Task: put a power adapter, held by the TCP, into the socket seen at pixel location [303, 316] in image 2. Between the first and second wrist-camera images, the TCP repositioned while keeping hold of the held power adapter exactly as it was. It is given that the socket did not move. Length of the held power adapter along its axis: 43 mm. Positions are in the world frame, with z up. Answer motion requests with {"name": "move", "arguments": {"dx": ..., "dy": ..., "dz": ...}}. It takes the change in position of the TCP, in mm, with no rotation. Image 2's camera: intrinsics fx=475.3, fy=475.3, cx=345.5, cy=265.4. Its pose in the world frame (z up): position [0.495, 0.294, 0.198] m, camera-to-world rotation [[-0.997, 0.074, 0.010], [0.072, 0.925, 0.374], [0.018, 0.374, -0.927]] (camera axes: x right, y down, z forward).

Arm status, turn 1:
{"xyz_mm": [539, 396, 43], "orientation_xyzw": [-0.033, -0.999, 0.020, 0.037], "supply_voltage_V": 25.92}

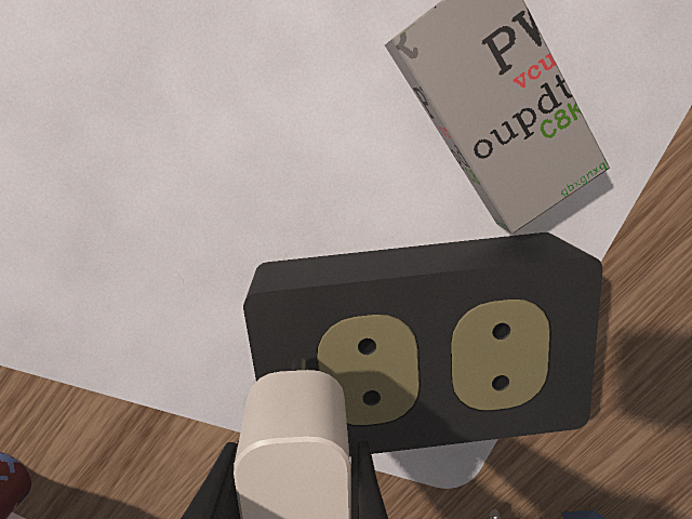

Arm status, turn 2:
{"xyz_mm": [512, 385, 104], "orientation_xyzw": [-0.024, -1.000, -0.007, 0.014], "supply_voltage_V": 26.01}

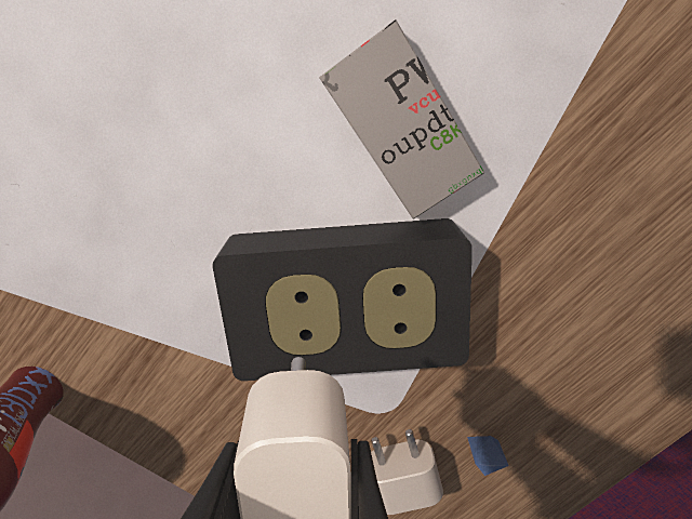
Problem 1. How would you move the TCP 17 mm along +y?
{"name": "move", "arguments": {"dx": 0, "dy": 17, "dz": 0}}

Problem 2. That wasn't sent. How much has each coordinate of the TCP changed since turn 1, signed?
[-27, -11, 61]

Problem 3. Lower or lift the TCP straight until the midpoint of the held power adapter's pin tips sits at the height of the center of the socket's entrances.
{"name": "move", "arguments": {"dx": 0, "dy": 0, "dz": -65}}
